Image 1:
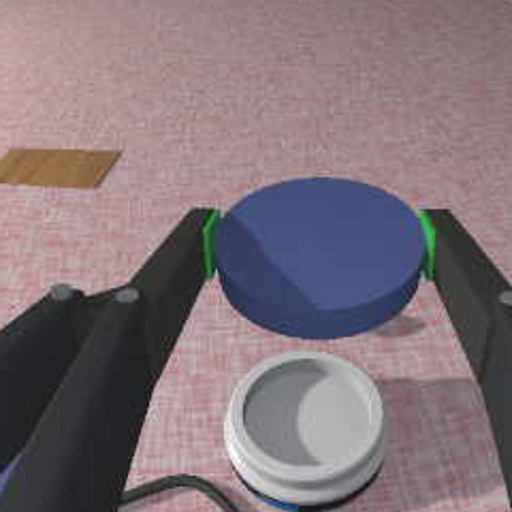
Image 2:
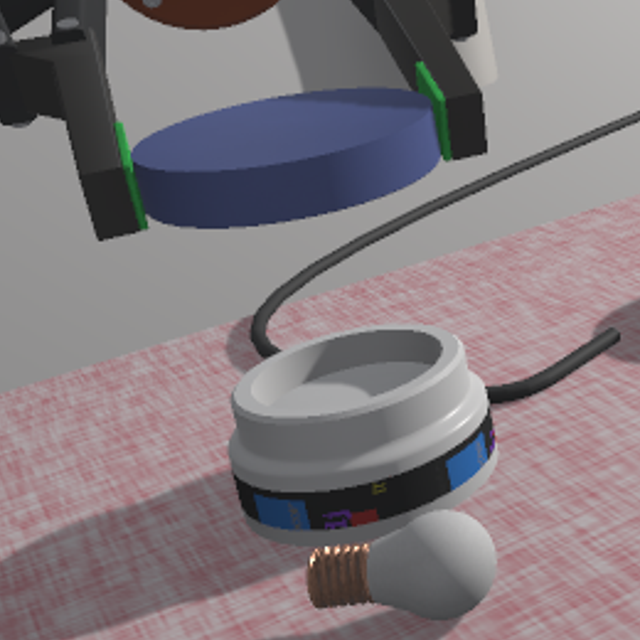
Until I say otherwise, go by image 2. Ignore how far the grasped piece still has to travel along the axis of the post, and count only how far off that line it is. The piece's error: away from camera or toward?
Toward the camera.
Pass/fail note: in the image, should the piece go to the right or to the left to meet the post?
To the right
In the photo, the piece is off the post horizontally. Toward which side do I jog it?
The right side
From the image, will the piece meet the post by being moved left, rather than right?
No
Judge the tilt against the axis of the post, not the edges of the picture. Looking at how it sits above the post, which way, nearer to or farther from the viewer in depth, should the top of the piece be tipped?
Away from the viewer
